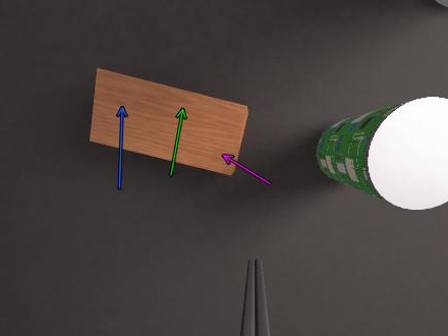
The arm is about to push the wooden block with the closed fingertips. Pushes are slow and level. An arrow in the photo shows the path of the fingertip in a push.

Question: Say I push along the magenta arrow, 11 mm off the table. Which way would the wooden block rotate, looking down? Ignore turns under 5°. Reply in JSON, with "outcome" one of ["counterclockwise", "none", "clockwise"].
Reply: {"outcome": "none"}
